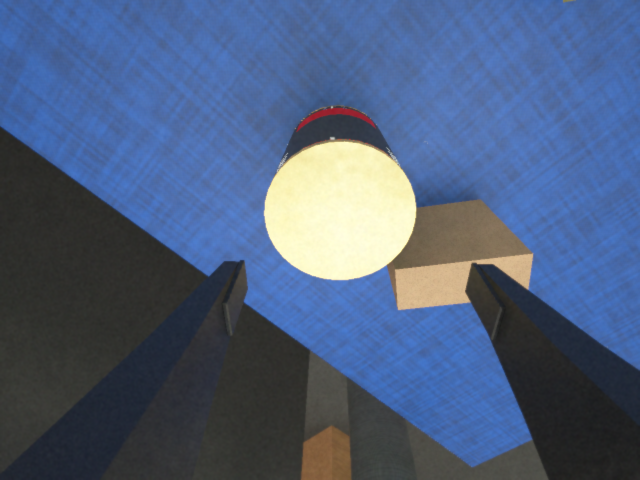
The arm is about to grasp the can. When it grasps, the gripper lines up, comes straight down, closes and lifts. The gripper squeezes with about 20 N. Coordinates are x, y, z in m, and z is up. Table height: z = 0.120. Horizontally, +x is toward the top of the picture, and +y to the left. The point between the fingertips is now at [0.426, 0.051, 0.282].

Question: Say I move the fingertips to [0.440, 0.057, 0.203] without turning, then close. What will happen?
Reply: It's held firmly, and lifts cleanly.
